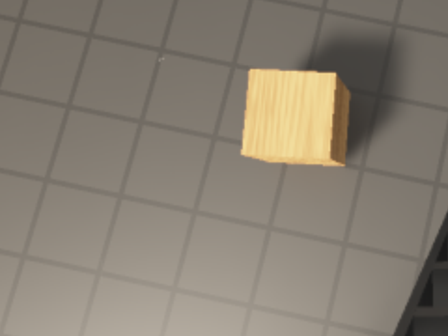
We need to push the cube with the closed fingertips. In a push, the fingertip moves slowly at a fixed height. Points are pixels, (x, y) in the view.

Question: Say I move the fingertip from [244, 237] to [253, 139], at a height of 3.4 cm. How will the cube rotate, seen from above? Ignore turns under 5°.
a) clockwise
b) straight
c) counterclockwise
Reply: a
